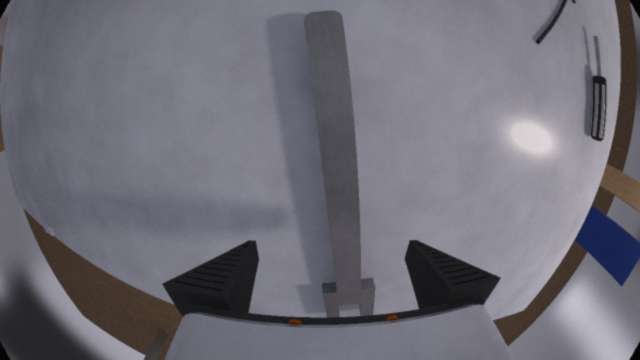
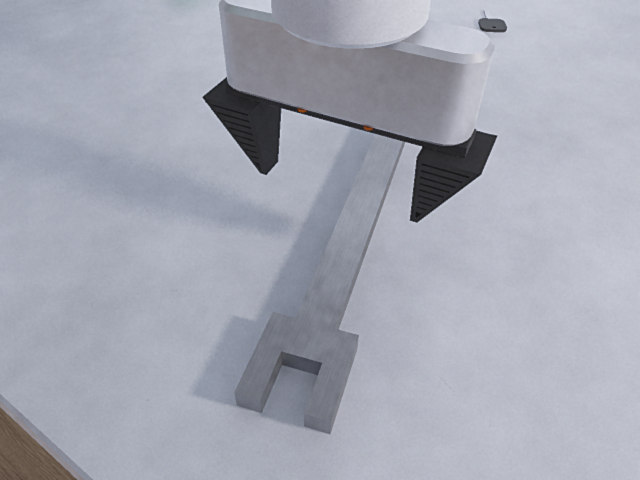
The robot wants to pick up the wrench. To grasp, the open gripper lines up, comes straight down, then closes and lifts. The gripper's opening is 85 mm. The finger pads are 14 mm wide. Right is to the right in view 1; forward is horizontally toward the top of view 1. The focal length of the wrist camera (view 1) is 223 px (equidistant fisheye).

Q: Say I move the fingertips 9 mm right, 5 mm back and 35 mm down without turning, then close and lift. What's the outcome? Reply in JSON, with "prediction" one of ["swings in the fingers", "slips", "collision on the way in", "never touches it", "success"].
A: {"prediction": "success"}

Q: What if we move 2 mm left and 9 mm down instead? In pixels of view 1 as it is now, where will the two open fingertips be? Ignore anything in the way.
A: [257, 240] and [399, 240]

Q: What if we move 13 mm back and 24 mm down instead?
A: [268, 242] and [392, 242]

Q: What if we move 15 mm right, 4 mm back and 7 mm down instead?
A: [286, 248] and [423, 245]
